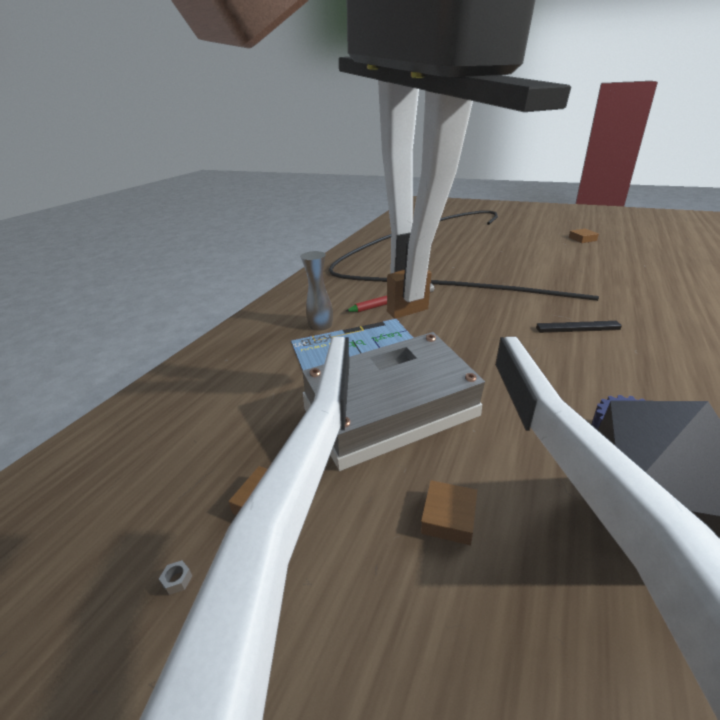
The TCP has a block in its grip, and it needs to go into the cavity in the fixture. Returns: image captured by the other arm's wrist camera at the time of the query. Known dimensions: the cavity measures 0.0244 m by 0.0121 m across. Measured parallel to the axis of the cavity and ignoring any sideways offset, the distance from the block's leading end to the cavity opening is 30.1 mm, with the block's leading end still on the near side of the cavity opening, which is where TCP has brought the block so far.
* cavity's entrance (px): x=393, y=358
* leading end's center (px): x=407, y=310
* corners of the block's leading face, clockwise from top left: x=386, y=311, x=420, y=302, x=428, y=309, x=394, y=319
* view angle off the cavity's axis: 51°
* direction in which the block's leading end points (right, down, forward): [0.02, 0.78, 0.62]
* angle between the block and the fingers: 2°
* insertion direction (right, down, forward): [0.00, 0.79, 0.61]
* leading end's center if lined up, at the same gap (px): x=396, y=313
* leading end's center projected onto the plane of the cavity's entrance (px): x=404, y=354
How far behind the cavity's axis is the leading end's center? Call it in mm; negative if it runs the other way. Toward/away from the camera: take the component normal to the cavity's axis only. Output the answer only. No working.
3.9
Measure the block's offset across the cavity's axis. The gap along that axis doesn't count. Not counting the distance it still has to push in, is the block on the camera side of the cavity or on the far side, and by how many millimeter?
On the far side, 3.9 mm.
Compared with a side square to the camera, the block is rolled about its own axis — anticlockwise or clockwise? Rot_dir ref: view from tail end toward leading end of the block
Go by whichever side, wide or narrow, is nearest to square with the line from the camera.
anticlockwise
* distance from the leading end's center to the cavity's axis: 7.1 mm
